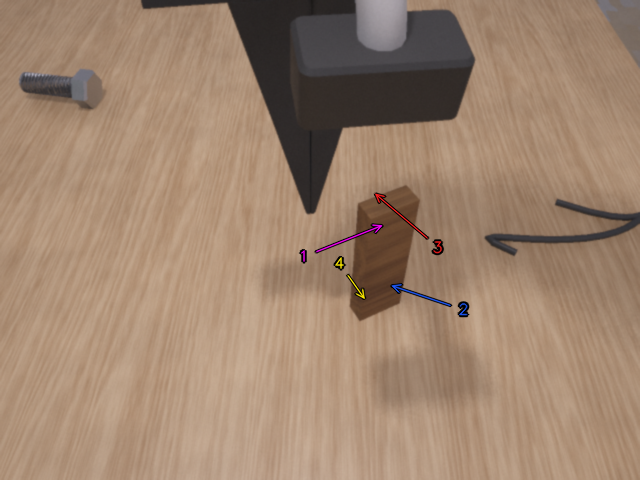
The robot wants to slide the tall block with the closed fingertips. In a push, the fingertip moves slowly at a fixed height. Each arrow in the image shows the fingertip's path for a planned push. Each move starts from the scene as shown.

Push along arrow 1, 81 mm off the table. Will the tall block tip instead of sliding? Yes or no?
Yes

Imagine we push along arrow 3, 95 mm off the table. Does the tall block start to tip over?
Yes.
